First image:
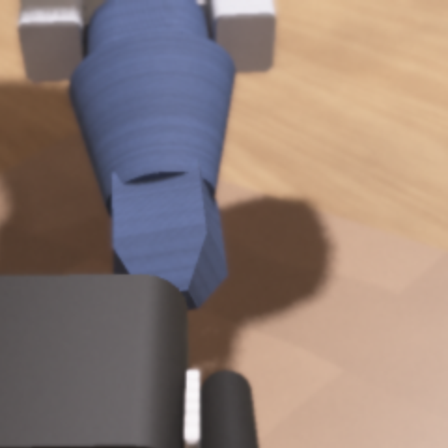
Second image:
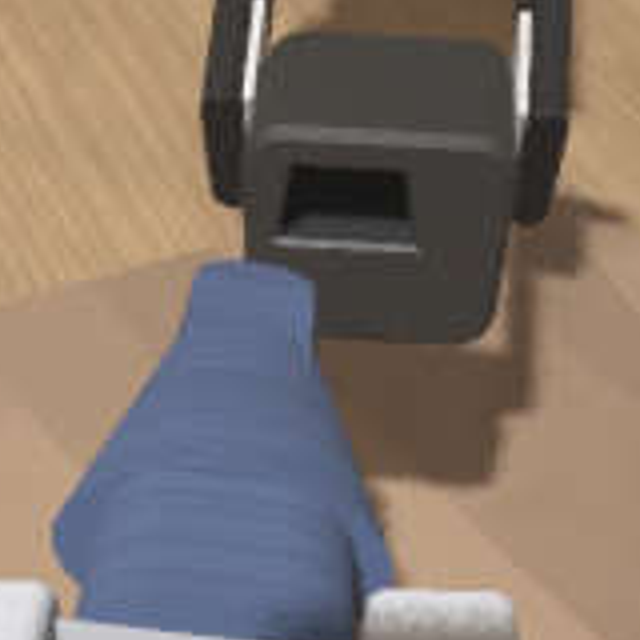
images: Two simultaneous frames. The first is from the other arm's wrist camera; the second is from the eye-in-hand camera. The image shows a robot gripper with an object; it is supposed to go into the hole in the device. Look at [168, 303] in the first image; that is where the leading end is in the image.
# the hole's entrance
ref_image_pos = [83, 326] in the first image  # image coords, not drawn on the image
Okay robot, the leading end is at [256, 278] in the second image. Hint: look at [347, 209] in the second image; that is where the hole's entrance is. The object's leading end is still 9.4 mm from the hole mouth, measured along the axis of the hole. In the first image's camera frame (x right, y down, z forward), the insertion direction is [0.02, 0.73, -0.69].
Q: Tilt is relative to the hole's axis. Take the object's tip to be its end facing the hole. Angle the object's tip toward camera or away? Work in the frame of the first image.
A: toward
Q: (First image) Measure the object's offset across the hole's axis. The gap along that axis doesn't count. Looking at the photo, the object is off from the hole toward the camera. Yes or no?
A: No
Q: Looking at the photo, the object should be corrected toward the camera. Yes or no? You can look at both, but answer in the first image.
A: Yes
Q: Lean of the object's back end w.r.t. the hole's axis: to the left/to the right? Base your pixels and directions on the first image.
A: left
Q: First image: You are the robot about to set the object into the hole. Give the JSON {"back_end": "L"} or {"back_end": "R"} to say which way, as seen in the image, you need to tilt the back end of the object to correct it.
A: {"back_end": "R"}
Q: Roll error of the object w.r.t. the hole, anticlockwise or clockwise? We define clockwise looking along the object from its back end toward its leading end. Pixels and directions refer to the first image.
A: clockwise
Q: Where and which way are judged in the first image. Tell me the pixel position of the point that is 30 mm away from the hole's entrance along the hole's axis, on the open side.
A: [100, 192]
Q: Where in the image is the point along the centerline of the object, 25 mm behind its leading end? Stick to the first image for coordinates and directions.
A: [159, 185]
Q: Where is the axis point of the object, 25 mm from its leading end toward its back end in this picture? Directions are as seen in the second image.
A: [243, 390]
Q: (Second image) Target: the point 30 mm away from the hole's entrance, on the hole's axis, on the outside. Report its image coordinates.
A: [329, 358]
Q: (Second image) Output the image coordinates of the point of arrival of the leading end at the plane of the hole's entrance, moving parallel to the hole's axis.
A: [264, 236]
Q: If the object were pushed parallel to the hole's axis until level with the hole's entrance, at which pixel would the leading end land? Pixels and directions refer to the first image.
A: [167, 350]
